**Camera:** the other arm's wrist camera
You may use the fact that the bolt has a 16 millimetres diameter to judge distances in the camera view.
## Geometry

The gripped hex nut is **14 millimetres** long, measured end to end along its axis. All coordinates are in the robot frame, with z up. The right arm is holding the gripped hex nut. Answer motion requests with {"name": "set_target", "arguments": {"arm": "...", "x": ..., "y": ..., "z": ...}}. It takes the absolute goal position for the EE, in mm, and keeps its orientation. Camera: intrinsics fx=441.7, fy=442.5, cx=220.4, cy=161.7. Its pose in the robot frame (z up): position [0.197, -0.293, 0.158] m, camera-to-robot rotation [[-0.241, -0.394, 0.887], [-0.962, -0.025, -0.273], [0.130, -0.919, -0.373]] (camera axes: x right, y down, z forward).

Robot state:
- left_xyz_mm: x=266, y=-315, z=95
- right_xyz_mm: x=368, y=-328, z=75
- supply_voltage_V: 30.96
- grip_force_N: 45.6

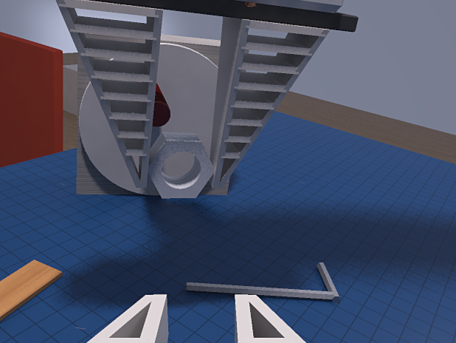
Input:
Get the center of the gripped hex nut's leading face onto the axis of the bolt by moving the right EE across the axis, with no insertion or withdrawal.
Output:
{"name": "set_target", "arguments": {"arm": "right", "x": 368, "y": -327, "z": 75}}
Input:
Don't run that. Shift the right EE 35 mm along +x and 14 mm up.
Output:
{"name": "set_target", "arguments": {"arm": "right", "x": 403, "y": -328, "z": 89}}
